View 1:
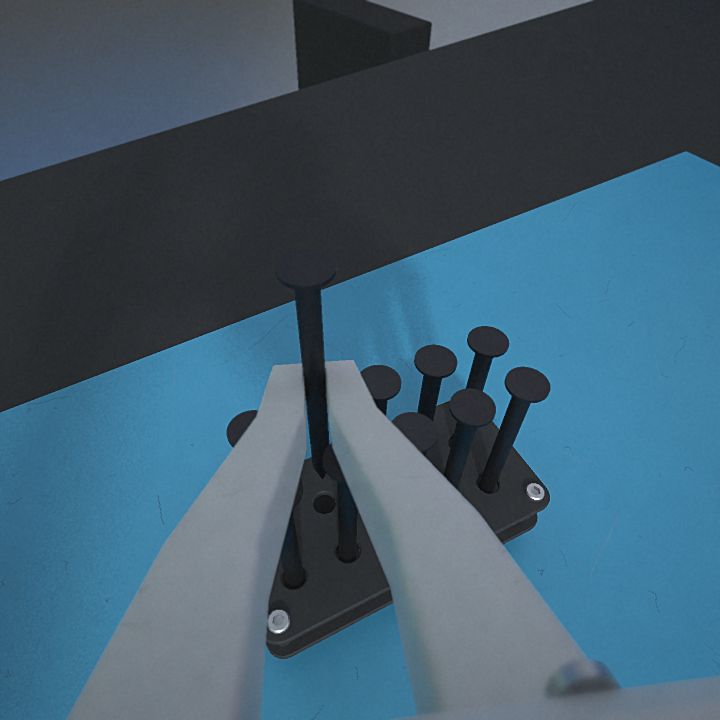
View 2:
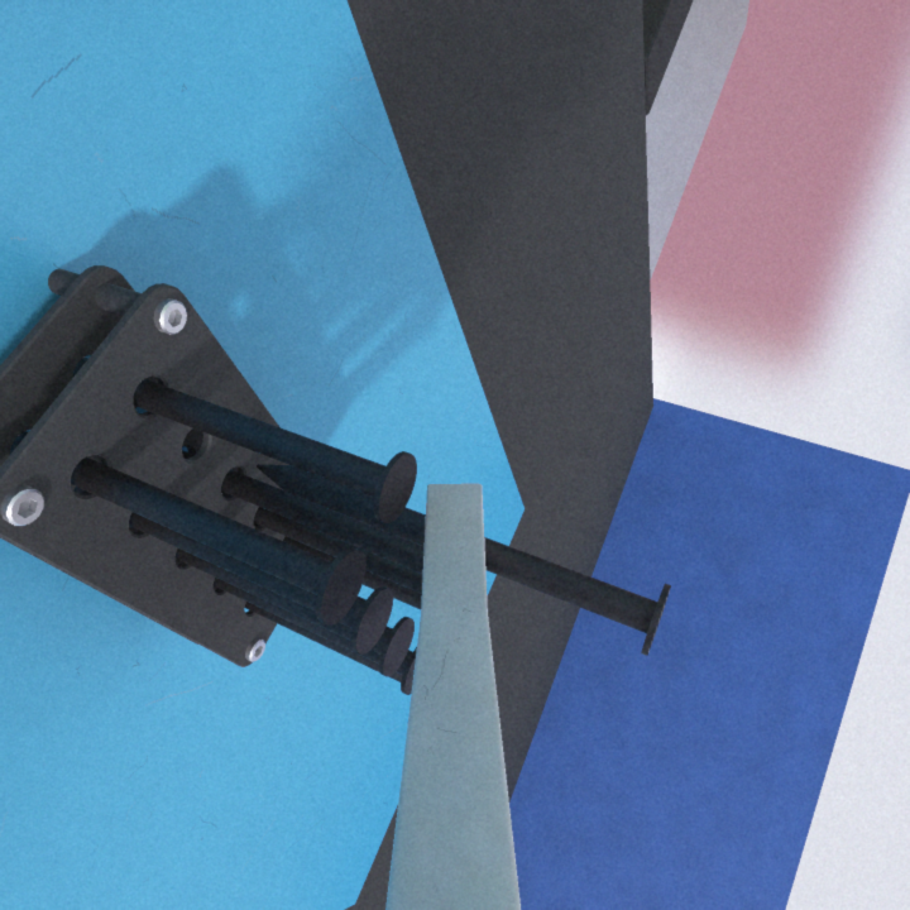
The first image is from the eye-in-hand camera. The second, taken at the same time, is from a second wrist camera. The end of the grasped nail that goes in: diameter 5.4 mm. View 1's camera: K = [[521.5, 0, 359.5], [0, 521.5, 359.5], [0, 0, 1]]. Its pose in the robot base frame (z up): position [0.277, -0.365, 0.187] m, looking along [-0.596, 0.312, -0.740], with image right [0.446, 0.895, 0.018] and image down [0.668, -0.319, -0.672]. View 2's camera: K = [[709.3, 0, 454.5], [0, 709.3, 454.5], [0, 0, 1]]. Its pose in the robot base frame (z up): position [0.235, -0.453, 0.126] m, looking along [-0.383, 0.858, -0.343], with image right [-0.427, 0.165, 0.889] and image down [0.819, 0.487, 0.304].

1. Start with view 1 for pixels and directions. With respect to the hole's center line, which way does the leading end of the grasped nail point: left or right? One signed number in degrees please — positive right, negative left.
0
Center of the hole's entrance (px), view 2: (197, 444)
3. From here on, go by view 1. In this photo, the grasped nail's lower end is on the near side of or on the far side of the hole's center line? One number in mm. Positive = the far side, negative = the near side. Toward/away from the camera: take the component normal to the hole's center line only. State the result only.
0.5
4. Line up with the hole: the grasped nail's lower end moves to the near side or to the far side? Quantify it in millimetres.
0.5 mm to the near side
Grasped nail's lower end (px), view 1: (322, 477)
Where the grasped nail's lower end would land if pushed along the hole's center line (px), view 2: (198, 443)
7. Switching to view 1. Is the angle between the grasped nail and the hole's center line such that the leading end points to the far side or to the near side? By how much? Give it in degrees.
0°
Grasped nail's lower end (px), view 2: (257, 466)
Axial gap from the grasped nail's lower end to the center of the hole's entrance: 15.3 mm
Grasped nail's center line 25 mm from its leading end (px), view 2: (363, 506)
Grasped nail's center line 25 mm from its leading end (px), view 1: (318, 431)
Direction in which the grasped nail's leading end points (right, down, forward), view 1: [-0.01, 0.67, 0.74]
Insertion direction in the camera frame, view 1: [-0.02, 0.67, 0.74]
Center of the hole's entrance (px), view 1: (324, 502)
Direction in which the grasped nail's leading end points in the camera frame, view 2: [-0.89, -0.30, 0.35]
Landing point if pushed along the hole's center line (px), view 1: (324, 501)
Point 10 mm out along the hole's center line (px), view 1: (323, 487)
